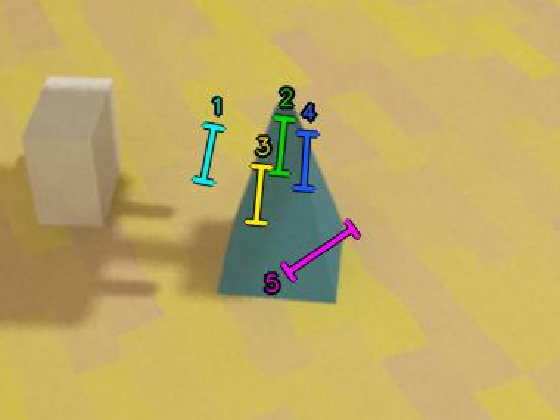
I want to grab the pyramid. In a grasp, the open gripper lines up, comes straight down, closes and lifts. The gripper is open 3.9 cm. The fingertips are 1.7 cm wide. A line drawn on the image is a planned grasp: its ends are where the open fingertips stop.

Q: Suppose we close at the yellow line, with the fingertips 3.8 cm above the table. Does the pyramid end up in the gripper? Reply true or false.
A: true
